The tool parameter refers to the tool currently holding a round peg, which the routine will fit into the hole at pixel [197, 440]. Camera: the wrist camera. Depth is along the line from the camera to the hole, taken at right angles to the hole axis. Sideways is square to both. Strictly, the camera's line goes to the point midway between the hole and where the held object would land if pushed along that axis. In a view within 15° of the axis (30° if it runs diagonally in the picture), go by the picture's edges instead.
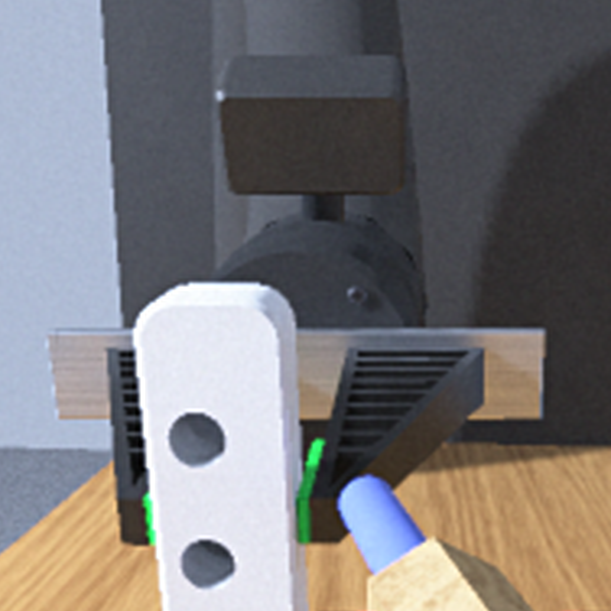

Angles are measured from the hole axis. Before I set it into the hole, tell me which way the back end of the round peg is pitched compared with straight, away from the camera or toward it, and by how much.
Toward the camera by 5°
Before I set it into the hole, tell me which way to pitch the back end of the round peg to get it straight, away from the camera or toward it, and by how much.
Away from the camera by 5°
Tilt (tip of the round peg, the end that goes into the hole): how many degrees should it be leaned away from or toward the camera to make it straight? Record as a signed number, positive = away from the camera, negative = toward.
-5°
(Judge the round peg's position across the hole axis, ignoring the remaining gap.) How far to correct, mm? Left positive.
28.9 mm
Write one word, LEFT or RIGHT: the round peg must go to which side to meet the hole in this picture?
LEFT
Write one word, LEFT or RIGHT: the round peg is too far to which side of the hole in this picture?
RIGHT
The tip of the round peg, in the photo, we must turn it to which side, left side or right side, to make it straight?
right
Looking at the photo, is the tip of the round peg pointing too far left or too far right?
It's pointing too far left.
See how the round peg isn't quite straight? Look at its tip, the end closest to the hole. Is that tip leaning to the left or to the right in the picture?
Left
